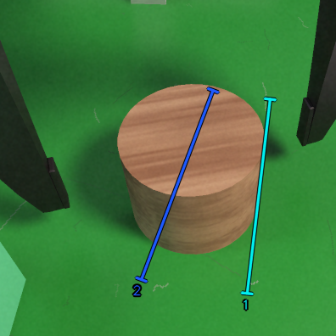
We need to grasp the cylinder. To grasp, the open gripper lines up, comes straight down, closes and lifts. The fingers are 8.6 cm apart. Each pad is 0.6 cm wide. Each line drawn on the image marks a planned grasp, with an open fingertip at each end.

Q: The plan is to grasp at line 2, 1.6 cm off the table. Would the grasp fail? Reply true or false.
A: false
